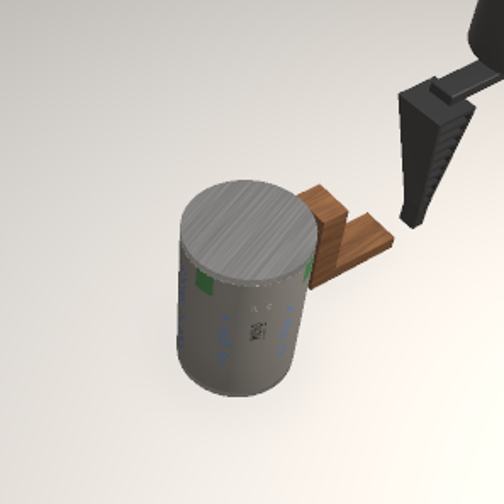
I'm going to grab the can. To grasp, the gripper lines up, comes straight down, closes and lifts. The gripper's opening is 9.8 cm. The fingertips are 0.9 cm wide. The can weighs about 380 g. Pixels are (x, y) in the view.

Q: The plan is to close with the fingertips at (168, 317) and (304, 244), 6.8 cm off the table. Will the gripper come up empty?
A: No
